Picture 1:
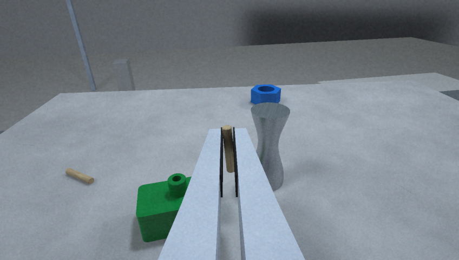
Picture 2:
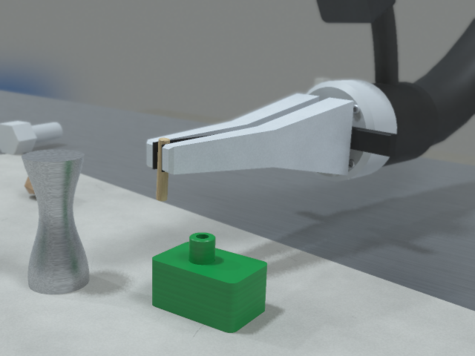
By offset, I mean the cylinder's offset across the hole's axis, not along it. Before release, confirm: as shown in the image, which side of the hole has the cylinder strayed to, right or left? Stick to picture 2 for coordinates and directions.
Left

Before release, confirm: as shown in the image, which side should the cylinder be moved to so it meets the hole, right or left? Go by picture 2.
Right

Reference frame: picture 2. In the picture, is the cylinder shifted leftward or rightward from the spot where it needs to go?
It's shifted leftward.

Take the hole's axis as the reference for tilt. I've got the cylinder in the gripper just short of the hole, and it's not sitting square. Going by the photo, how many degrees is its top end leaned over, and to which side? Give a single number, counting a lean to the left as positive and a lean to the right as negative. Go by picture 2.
-2°

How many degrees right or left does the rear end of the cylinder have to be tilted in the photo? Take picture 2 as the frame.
2° left.

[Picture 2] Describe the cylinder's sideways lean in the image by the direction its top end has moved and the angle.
Right, 2°

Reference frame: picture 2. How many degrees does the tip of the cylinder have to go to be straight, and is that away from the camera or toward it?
3°, toward the camera

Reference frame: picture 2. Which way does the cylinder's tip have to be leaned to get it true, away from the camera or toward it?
Toward

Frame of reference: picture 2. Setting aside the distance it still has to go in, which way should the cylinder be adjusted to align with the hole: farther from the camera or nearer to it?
Nearer

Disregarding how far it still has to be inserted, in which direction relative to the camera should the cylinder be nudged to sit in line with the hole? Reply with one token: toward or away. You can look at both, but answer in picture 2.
toward
